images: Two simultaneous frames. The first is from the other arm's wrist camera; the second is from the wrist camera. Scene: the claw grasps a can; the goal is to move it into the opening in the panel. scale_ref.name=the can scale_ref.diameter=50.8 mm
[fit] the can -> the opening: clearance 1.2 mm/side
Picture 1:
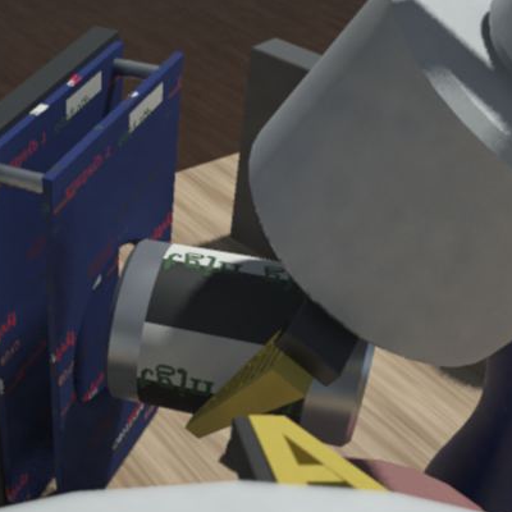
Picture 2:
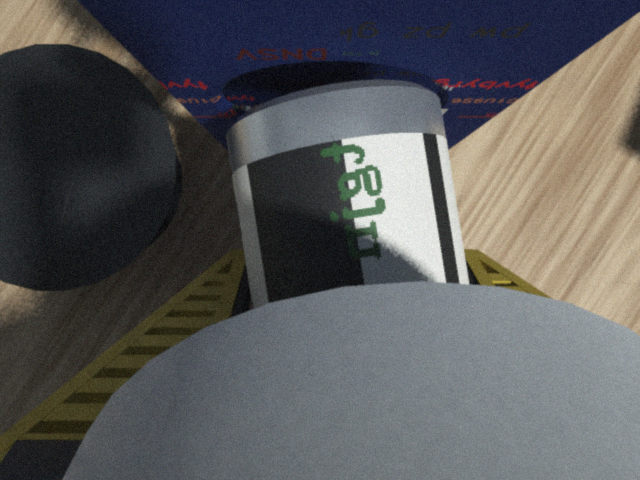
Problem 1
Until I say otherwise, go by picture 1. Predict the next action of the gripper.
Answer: Tilt the can's tail end 6° toward the bottom of the picture and 7° nearer to the camera, pivoting on its leading end. Move the can 3.4 mm toward the bottom of the picture and 2.7 mm further from the camera. Then guide it straight in.
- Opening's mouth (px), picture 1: (114, 325)
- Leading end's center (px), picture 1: (125, 317)
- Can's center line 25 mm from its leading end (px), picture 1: (202, 333)
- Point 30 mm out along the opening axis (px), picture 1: (201, 352)
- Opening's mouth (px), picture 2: (330, 106)
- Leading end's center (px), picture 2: (331, 117)
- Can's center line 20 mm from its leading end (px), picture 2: (344, 198)
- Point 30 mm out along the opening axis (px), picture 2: (330, 226)
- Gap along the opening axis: 3.8 mm
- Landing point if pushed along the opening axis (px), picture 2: (331, 101)
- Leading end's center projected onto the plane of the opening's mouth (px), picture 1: (114, 314)
